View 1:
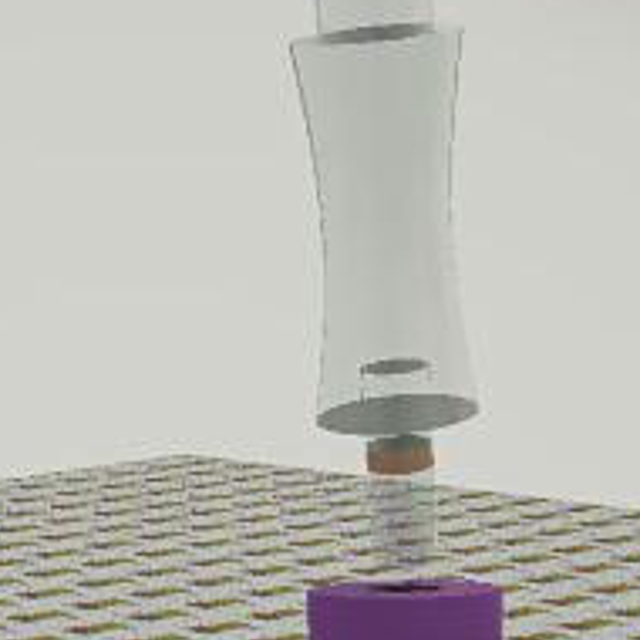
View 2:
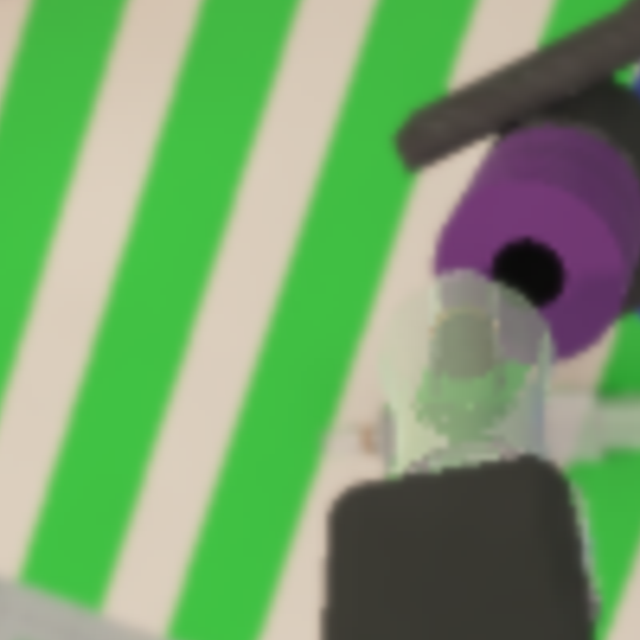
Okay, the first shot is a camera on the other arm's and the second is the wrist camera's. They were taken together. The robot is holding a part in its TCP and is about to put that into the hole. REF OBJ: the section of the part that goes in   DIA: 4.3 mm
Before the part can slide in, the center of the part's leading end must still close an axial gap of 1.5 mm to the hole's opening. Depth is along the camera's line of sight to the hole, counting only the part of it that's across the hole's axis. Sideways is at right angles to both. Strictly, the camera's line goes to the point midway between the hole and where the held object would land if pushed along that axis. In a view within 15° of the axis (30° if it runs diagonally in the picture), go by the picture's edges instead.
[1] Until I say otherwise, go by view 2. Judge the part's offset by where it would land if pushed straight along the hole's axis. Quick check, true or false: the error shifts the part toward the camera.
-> False

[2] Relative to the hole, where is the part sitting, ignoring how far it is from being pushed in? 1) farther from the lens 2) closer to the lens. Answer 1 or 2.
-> 1

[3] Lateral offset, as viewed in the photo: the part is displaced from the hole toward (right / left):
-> Left

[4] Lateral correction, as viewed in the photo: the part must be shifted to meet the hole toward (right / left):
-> Right

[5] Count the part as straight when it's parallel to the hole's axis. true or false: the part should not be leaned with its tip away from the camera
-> true

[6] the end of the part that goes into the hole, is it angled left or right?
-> left
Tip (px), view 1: (405, 559)
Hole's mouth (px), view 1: (404, 588)
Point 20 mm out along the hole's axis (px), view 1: (404, 261)
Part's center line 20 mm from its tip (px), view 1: (387, 246)
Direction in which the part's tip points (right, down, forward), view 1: [0.11, 0.90, 0.42]
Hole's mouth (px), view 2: (528, 274)
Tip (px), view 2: (461, 300)
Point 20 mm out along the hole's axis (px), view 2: (463, 411)
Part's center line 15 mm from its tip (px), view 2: (468, 397)
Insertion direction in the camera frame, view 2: [0.24, -0.20, 0.95]
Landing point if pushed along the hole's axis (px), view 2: (466, 290)
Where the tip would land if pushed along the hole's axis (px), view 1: (405, 582)
